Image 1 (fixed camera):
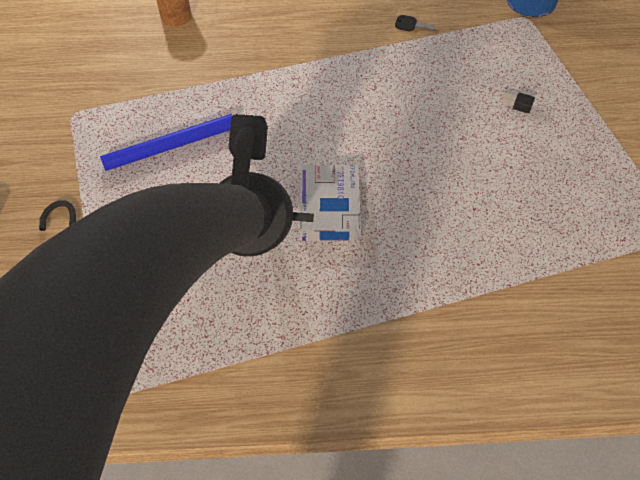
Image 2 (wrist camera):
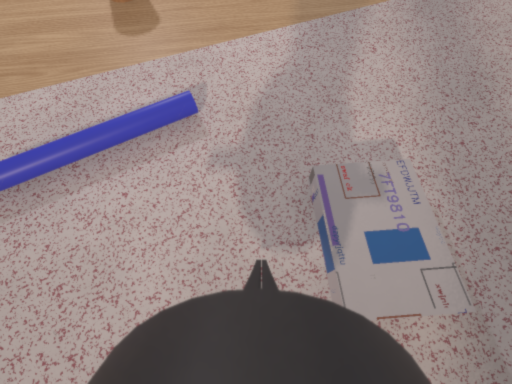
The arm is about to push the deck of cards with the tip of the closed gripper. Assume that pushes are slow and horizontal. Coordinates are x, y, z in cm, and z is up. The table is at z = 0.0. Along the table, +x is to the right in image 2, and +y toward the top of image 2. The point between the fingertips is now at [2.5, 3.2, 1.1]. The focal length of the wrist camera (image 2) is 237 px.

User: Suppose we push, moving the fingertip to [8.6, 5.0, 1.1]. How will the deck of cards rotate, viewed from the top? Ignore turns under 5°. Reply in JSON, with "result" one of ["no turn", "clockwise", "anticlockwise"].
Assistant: {"result": "no turn"}

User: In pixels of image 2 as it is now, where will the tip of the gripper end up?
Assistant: [367, 232]

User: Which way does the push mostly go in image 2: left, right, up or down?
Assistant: right

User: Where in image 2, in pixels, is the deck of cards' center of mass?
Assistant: [376, 232]

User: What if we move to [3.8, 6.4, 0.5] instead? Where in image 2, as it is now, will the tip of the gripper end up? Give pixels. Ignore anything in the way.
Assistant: [282, 214]
